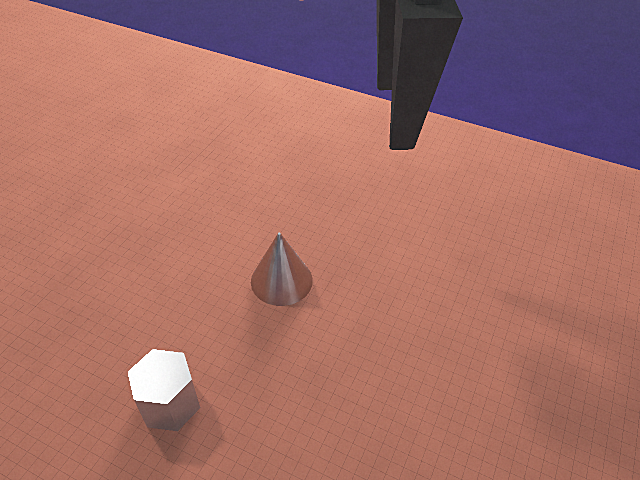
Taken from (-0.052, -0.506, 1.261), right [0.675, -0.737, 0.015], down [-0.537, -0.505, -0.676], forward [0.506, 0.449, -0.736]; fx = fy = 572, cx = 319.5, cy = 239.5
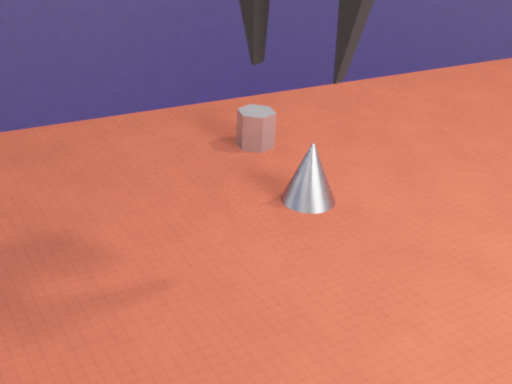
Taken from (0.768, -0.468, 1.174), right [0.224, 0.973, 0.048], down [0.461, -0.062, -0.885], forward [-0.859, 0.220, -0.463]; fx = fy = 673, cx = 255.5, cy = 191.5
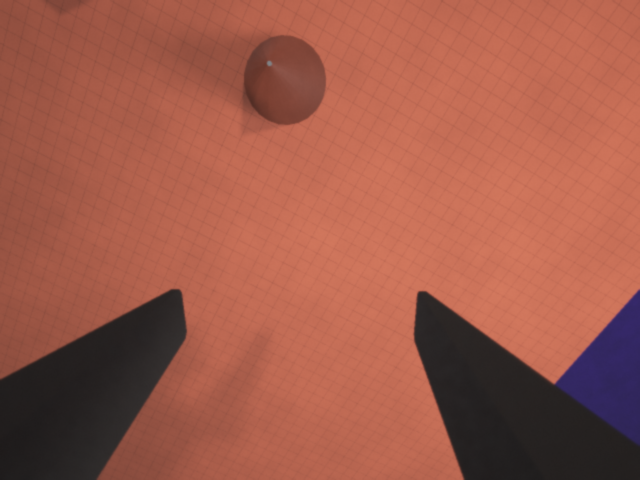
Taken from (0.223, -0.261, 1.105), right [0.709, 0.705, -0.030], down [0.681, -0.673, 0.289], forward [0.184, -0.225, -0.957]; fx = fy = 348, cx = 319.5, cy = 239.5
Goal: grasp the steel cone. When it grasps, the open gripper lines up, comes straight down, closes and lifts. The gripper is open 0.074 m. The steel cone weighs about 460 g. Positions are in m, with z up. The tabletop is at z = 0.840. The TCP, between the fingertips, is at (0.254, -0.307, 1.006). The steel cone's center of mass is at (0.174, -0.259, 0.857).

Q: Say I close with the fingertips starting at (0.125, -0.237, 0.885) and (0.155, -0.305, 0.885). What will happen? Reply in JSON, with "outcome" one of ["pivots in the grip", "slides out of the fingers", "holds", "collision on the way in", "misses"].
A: {"outcome": "misses"}
